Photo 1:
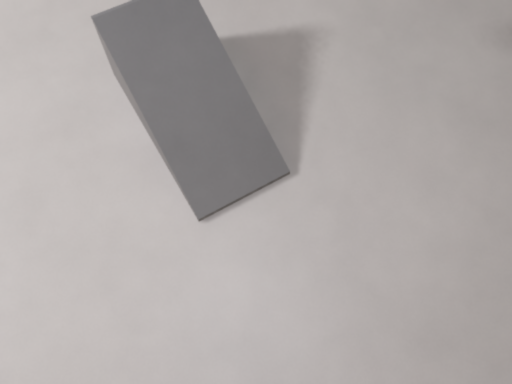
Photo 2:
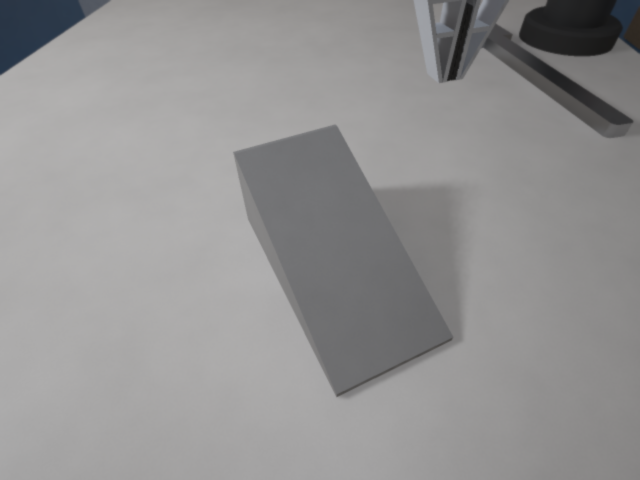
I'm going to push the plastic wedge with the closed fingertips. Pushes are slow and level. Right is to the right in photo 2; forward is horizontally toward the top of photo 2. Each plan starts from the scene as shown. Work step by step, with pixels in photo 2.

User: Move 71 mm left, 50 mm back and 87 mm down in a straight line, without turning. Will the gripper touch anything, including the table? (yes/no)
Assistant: Path of the gripper's tip: (444, 76) to (291, 290)
Height above the table: 80 mm to -8 mm
After 69 mm, a finger hits the plastic wedge at (337, 201).
Answer: yes

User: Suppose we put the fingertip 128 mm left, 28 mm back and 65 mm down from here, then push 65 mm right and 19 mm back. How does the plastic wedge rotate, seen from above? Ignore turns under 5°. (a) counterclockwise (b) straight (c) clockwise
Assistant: Center of mass: (320, 228)
Path: (178, 232) to (303, 259)
Looking along the push, its line passes 21 mm right of the center of mass.
Pushing on the right turns it counterclockwise.
Answer: a

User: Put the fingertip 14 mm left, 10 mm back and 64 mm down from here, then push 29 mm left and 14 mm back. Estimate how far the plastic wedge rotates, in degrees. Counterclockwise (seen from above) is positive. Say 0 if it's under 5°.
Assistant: Center of mass: (320, 228)
Path: (396, 203) to (344, 221)
The line of the push goes through the center of mass.
That leaves almost no lever to turn it.
Answer: 0

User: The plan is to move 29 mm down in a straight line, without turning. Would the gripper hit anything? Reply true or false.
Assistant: Path of the gripper's tip: (444, 76) to (431, 135)
Height above the table: 80 mm to 51 mm
Nothing is in the way.
Answer: false

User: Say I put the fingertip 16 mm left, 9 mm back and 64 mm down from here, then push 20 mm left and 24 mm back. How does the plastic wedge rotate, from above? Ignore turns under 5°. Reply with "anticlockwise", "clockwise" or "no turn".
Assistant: Center of mass: (320, 228)
Path: (392, 202) to (358, 235)
Looking along the push, its line passes 18 mm left of the center of mass.
Pushing on the left turns it clockwise.
Answer: clockwise
